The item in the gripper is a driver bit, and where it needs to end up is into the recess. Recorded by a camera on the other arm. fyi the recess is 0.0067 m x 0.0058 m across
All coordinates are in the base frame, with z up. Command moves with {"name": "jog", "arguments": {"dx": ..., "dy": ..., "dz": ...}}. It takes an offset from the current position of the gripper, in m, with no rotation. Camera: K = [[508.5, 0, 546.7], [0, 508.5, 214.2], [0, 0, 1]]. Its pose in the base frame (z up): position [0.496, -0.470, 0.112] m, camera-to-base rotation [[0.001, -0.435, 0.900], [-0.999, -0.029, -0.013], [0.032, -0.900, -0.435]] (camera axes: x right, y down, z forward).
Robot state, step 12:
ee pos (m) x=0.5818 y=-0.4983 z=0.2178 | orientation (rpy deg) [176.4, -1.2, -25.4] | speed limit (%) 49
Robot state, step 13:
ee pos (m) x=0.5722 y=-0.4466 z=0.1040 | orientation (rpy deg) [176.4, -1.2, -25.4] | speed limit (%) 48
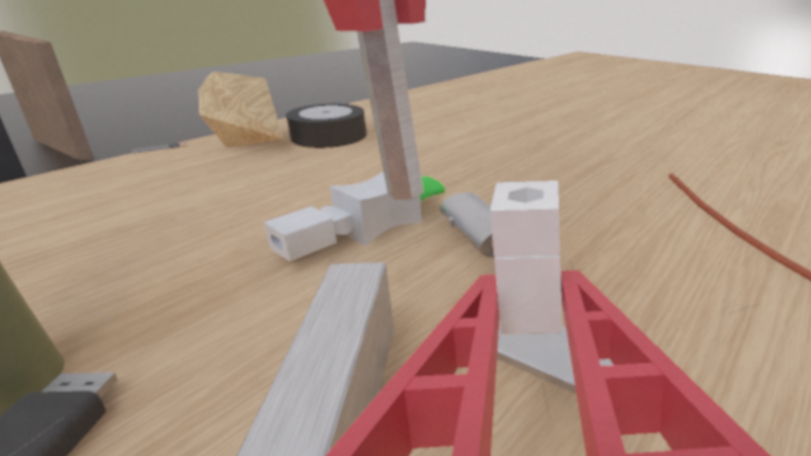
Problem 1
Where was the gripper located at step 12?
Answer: x=0.5818 y=-0.4983 z=0.2178
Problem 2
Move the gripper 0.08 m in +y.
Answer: {"name": "jog", "arguments": {"dx": 0.0000, "dy": 0.0800, "dz": 0.0000}}
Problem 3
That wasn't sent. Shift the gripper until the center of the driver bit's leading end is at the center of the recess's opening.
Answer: {"name": "jog", "arguments": {"dx": -0.0011, "dy": -0.0198, "dz": 0.0011}}
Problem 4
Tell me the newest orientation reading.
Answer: [176.4, -1.2, -25.4]
